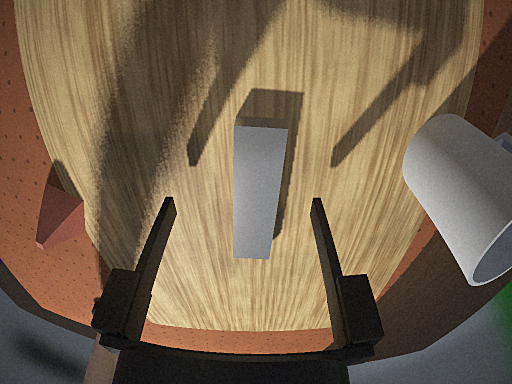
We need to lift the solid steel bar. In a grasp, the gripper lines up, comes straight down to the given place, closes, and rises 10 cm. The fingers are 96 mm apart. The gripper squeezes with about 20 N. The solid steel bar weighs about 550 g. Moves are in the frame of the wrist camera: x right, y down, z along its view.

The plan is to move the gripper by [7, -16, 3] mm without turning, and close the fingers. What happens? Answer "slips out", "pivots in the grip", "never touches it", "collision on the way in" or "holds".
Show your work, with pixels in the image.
Open fingertips: [186, 181] and [319, 182]
Their height above the table: 12 mm
Way in: clear.
The fingers overlap it by 6 mm from their tips.
Width at the pads: 32 mm
Once gripped, the pads press on it head-on.
Weight: about 550 g
Center of mass: [255, 199], 18 mm horizontally from the middle of where it's gripped
The pads can hold that.
Answer: holds
